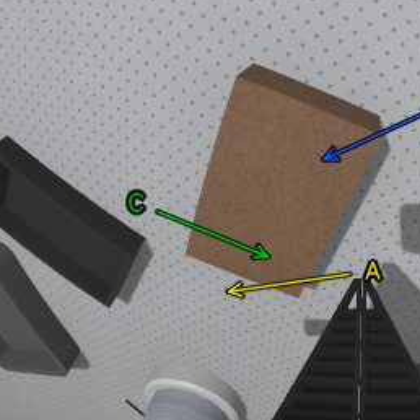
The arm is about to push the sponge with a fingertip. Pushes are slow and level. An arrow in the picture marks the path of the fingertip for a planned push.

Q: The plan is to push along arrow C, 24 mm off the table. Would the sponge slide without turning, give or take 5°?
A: No.
